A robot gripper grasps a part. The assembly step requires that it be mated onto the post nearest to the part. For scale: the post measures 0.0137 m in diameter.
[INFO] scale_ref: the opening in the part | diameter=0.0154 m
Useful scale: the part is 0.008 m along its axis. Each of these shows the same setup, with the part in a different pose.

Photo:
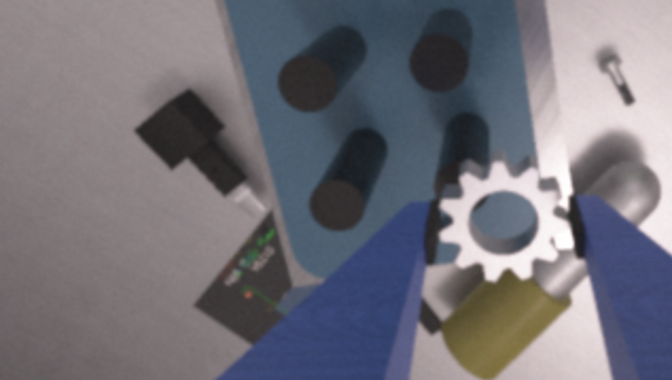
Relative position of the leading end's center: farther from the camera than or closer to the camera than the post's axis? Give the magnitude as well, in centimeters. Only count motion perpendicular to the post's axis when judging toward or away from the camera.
0.11 cm closer
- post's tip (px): (461, 187)
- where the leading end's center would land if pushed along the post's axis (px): (502, 184)

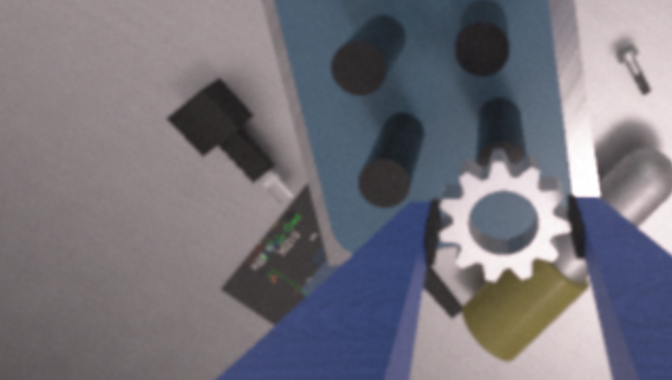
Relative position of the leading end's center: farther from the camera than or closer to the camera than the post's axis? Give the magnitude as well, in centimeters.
0.00 cm
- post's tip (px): (501, 166)
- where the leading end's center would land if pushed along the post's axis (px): (501, 166)

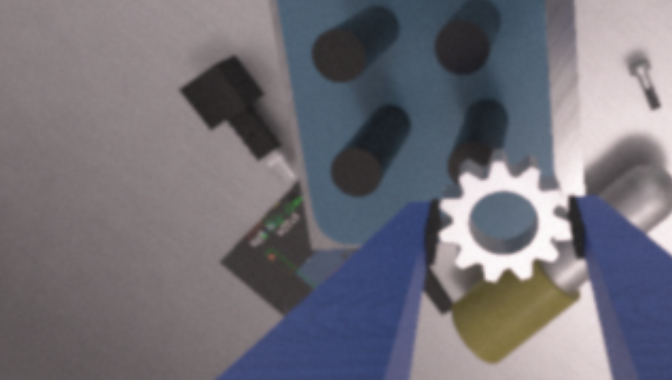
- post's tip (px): (473, 167)
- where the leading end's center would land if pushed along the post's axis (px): (508, 169)

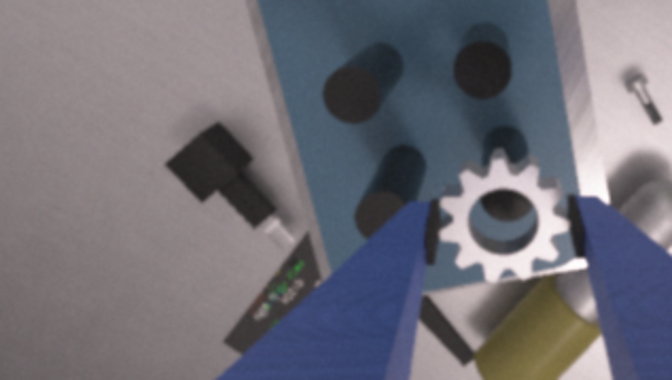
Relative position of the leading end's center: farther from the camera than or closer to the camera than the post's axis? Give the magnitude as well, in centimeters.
0.13 cm closer
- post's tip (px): (507, 195)
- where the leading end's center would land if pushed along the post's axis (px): (502, 190)

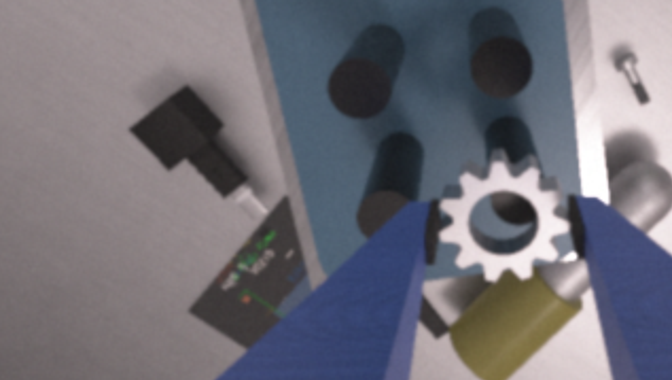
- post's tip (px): (520, 198)
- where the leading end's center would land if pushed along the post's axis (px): (502, 200)

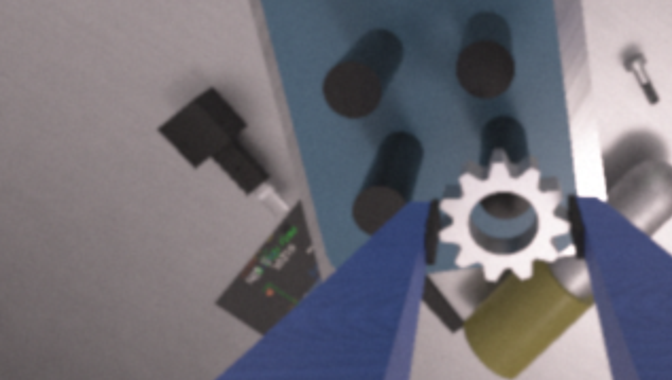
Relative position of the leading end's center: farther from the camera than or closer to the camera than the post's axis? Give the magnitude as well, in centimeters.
0.20 cm closer
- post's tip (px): (505, 194)
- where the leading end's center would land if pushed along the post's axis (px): (502, 186)

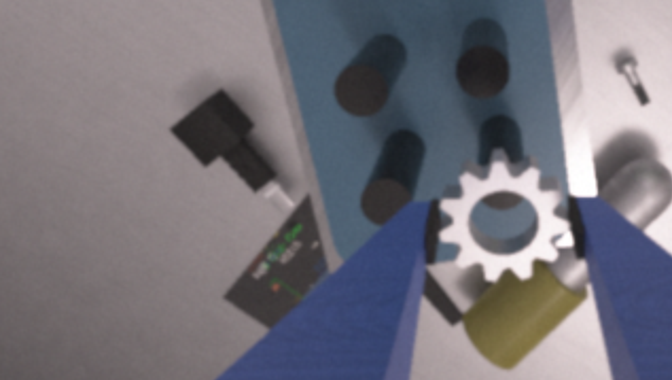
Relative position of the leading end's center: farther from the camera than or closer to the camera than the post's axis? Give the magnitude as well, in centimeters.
0.59 cm closer
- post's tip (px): (501, 186)
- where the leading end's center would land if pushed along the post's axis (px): (501, 165)
